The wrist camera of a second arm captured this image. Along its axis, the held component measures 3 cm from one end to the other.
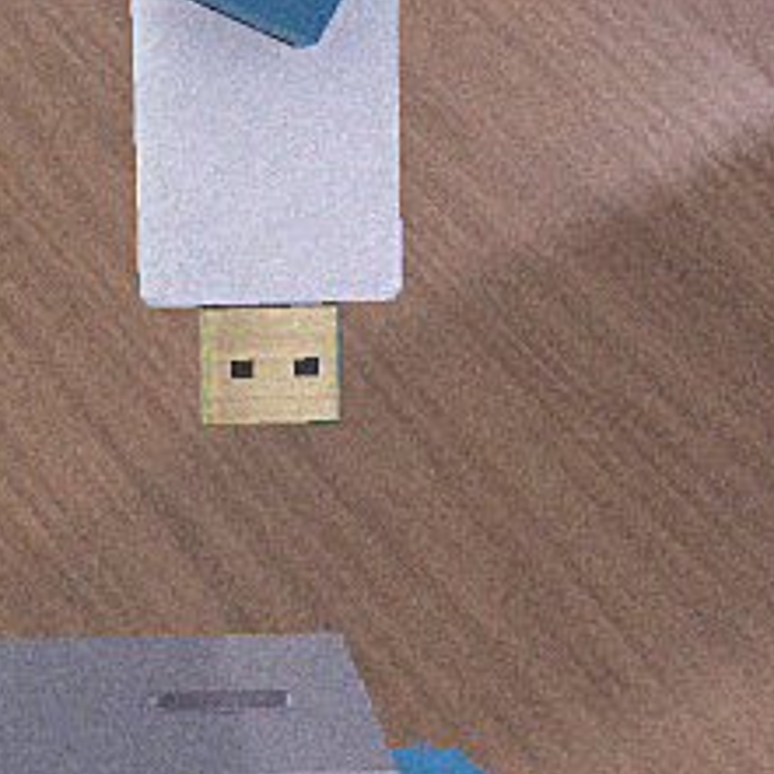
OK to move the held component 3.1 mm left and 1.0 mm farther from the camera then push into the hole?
Not yet. Tilt the held component's tail end 7° closer to the camera, pivoting on its tip. Twist it 4° clockwise, as seen from its tail end. Then make that move, and guide it straight in.
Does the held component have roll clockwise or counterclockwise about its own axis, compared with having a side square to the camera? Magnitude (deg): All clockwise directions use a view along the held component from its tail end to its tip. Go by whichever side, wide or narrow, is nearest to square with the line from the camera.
Counterclockwise, 10°
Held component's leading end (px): x=272, y=424
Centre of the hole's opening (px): x=221, y=699
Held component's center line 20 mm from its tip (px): x=265, y=73
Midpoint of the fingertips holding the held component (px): x=216, y=19
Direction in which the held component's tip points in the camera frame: [0.03, 1.00, 0.08]
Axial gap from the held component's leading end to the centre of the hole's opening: 17.3 mm
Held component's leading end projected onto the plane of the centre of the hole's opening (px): x=272, y=706
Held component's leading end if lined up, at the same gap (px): x=219, y=421
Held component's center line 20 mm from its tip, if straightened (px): x=272, y=69
